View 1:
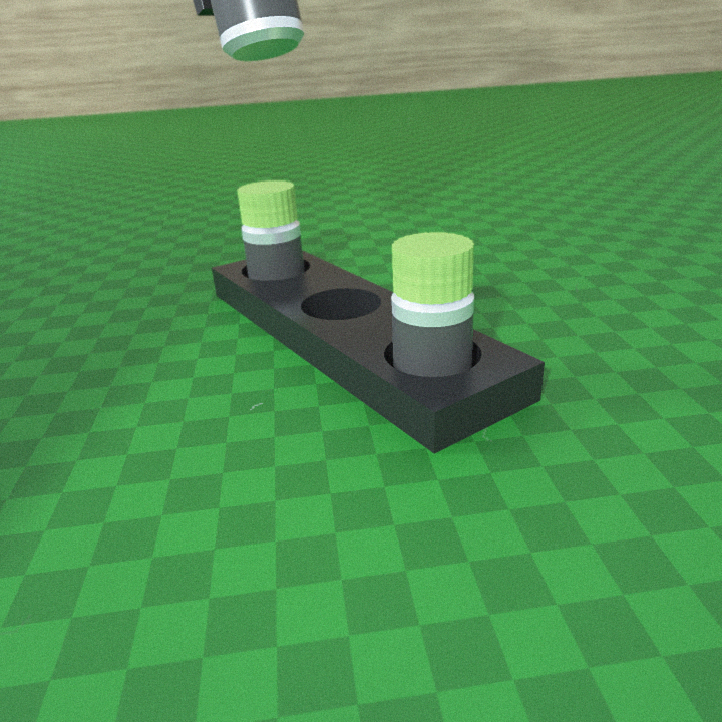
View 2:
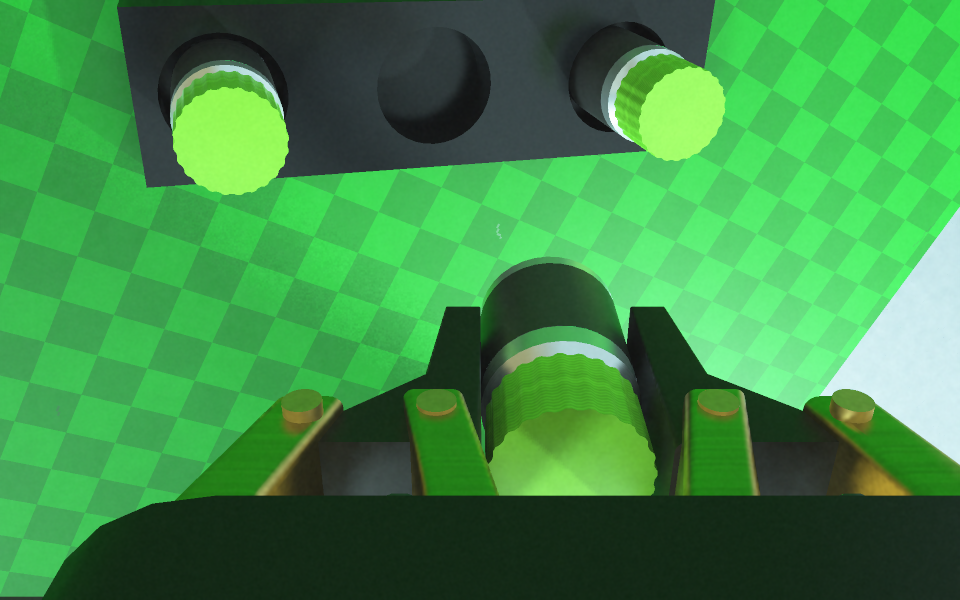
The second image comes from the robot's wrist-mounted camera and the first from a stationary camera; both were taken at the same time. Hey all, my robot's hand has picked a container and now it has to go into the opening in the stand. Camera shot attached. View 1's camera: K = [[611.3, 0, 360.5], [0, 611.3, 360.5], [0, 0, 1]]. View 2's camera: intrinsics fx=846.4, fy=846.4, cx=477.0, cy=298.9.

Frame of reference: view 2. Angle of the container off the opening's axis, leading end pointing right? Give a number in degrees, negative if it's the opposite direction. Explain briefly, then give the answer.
Leading end at (546, 311)
30 mm back along its center line: (562, 421)
If it were straight, that would be at (627, 420)
The difference has a component of 62.4 px left
At about 7.12 px/mm, that's 62.4 / 7.12 = 8.8 mm
Its tail end leans asin(8.8 / 30) = 17° that way, so its leading end points right
Answer: 17
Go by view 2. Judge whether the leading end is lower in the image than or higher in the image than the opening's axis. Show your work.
Leading end at (546, 311), opening at (435, 87)
Gap along the axis ≈ 75.4 mm
Pushed straight in, it lands at (431, 157)
Its miss has a component of 70.2 px down in the image
Scale that way ≈ 4.2 px/mm
Offset = 70.2 / 4.2 = 16.7 mm
Answer: lower
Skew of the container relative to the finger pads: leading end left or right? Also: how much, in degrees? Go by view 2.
0°
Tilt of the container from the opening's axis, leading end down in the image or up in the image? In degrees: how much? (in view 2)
down, 2°
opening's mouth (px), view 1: (340, 303)
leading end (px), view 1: (265, 50)
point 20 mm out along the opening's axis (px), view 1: (336, 244)
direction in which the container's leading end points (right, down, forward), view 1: [0.20, 0.95, 0.23]
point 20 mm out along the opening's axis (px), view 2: (459, 112)
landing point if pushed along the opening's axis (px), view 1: (295, 316)
